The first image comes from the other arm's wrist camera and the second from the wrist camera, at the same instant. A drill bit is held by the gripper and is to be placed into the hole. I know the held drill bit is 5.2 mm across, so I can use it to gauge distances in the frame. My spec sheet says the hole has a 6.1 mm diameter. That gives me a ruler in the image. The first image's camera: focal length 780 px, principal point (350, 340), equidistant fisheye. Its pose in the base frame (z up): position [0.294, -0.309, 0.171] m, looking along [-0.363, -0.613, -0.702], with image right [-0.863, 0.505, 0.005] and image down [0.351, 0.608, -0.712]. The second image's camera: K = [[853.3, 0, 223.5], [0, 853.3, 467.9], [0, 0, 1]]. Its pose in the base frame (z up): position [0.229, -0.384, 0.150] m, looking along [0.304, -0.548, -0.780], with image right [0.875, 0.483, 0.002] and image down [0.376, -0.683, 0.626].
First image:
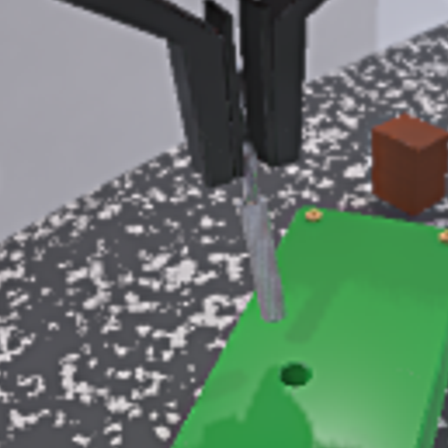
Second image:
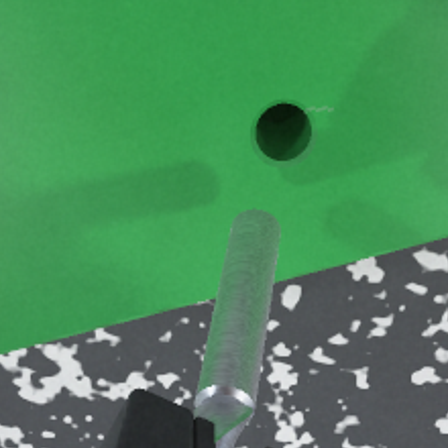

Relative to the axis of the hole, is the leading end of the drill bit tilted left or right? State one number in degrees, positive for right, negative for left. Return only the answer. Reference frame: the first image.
6
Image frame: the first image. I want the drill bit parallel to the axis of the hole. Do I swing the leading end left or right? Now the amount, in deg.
Left, 6°
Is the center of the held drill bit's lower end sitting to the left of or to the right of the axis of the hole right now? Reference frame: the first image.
Left
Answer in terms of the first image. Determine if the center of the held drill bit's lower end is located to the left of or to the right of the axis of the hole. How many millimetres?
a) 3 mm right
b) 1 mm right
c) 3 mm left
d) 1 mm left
c
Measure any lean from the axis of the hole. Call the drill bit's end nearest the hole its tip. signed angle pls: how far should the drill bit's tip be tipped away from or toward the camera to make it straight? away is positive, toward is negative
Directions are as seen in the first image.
+14°
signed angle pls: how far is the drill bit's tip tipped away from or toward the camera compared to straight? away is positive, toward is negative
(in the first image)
-14°
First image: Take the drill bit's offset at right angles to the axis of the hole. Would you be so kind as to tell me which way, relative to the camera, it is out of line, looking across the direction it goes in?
Away from the camera
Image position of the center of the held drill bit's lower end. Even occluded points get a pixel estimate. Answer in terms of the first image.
(275, 317)
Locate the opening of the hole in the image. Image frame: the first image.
(295, 373)
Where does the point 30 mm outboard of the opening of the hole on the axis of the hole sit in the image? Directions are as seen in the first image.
(287, 256)
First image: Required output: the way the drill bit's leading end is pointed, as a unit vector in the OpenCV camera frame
[0.13, 0.85, 0.51]
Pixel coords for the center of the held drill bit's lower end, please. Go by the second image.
(256, 227)
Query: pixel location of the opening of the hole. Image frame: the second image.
(283, 134)
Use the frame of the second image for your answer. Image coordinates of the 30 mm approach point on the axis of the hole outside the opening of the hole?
(304, 253)
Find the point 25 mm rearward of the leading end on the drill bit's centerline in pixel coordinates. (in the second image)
(224, 406)
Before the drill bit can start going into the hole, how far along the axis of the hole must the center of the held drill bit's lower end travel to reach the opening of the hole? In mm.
10 mm
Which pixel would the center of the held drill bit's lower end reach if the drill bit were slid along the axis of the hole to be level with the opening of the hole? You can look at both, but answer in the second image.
(253, 192)
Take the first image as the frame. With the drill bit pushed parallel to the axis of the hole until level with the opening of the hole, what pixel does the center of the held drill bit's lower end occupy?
(278, 352)
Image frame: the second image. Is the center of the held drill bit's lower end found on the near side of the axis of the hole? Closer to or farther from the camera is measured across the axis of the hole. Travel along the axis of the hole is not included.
No
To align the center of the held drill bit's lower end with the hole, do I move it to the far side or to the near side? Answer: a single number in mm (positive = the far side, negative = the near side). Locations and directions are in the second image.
-6
